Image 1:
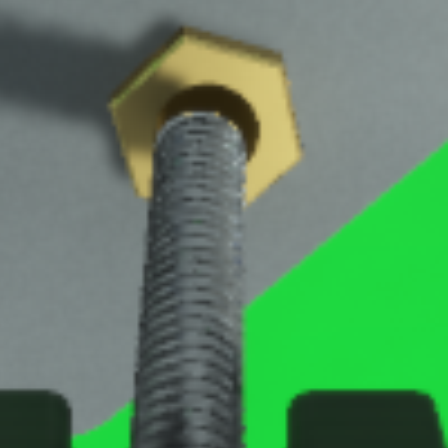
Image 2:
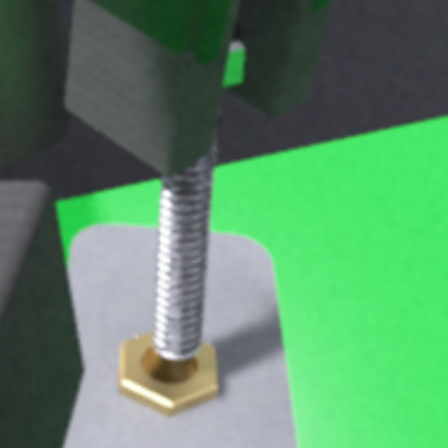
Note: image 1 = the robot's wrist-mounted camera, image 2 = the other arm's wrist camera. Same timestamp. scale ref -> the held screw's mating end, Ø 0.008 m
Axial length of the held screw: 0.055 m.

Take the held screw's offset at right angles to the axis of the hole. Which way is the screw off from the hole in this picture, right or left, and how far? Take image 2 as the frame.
Right, 0.6 mm
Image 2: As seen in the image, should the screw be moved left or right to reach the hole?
Left
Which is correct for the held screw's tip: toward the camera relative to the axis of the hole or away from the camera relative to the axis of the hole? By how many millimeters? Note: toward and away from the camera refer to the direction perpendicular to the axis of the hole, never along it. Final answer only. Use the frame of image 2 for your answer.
Away, 0.5 mm
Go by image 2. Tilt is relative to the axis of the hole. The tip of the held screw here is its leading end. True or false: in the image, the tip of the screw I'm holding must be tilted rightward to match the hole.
False
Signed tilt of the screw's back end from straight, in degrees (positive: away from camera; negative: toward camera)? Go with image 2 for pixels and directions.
+6°
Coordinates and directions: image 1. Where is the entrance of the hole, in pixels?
(207, 133)
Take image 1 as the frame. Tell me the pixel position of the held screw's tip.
(199, 148)
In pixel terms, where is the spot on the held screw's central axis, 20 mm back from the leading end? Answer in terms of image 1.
(193, 290)
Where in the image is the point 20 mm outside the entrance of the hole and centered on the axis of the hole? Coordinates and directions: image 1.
(211, 236)
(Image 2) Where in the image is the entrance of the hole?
(169, 363)
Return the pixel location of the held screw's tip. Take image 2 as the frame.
(177, 345)
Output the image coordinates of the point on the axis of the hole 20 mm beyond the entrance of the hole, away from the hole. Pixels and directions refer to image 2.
(187, 273)
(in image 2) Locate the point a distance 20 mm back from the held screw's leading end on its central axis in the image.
(183, 242)
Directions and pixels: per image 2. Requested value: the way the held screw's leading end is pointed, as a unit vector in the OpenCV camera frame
[-0.13, 0.84, 0.53]
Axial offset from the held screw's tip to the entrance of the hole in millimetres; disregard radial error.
3.9 mm
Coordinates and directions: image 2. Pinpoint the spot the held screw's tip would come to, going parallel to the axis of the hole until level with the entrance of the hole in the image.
(173, 361)
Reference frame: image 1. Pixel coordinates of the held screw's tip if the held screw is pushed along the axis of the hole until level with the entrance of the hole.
(199, 131)
